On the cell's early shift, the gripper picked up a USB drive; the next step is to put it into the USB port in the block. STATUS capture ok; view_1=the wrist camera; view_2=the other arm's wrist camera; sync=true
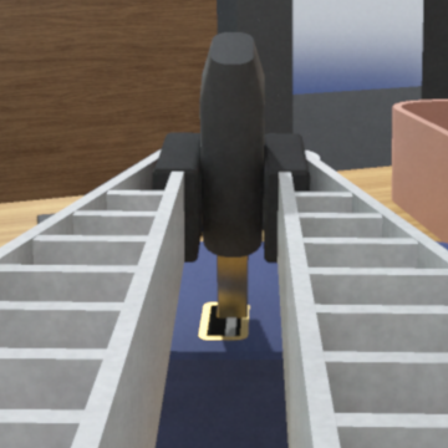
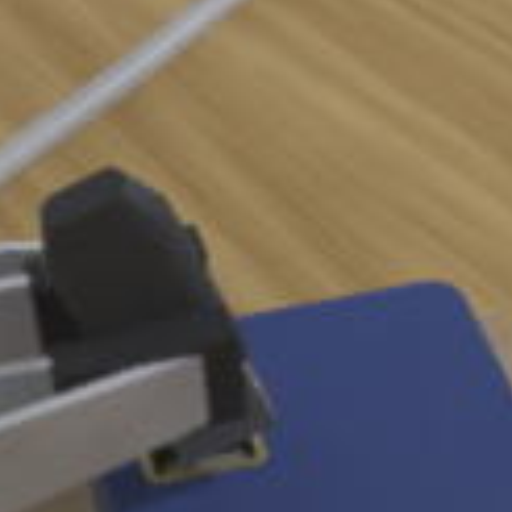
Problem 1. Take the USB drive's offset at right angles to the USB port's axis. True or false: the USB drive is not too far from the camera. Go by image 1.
False
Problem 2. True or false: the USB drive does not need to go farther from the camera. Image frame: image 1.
True
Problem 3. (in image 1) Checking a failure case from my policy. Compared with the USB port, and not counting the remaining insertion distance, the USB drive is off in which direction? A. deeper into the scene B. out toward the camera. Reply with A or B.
A
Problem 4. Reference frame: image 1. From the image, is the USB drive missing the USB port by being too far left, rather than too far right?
No
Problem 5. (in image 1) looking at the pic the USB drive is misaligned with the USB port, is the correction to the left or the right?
to the left
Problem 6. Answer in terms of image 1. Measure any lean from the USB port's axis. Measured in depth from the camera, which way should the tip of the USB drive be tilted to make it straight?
Toward the camera
